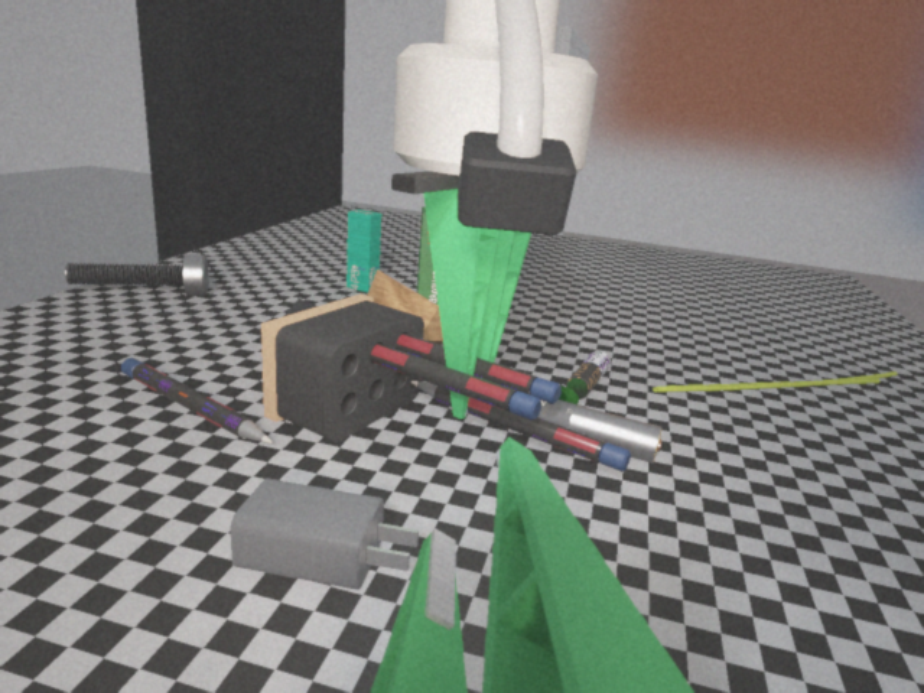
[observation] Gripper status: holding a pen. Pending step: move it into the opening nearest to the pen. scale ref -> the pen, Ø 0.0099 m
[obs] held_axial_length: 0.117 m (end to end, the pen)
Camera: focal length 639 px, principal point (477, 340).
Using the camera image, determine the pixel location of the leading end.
(411, 381)

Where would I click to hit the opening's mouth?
(401, 377)

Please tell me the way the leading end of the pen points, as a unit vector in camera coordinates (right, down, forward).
[-0.84, -0.27, 0.46]

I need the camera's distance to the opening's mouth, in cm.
33.7 cm

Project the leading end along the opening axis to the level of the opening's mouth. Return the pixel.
(401, 377)
